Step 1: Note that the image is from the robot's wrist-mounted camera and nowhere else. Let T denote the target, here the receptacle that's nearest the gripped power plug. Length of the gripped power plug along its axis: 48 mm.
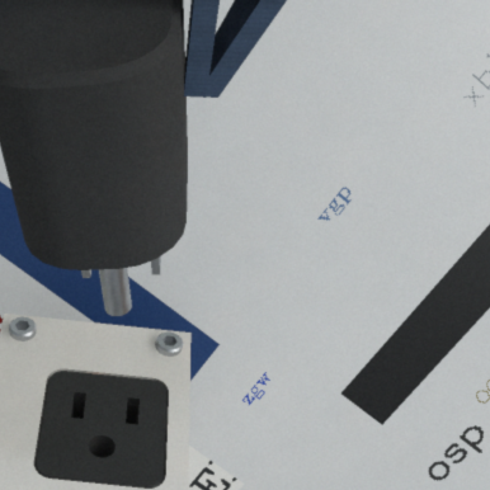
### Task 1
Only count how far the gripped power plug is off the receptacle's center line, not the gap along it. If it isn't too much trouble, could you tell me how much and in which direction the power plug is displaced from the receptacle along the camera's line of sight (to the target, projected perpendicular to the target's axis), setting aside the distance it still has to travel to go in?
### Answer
1 mm toward the camera
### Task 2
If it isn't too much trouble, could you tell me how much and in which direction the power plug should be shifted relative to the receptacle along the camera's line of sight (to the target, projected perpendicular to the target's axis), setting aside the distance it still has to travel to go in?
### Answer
1 mm away from the camera
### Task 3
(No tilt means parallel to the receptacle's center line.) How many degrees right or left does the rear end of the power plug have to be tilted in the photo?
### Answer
10.8° right.
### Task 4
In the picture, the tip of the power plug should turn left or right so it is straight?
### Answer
left
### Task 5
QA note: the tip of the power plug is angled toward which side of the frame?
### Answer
Right
